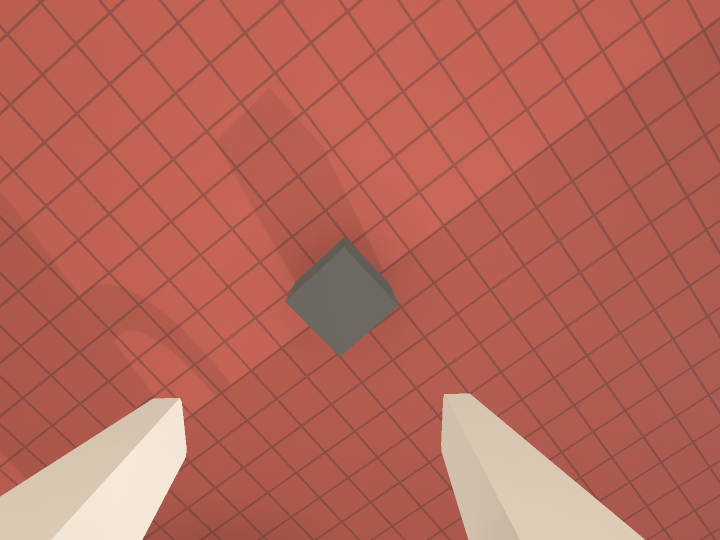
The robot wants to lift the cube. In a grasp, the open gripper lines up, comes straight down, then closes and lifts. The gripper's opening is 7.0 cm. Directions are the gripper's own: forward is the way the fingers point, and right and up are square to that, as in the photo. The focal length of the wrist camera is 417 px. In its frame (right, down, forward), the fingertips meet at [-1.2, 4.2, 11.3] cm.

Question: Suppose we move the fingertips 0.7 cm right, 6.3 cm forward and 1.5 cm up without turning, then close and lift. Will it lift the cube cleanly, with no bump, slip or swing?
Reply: Yes.

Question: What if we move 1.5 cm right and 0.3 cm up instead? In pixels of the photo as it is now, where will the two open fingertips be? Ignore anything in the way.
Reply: [238, 414] and [496, 409]

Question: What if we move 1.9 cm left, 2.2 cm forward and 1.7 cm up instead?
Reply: [144, 336] and [368, 333]

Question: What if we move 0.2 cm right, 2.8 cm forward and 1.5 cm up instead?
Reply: [218, 336] and [430, 334]

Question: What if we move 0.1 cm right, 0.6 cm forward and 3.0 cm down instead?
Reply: [206, 503] and [437, 498]
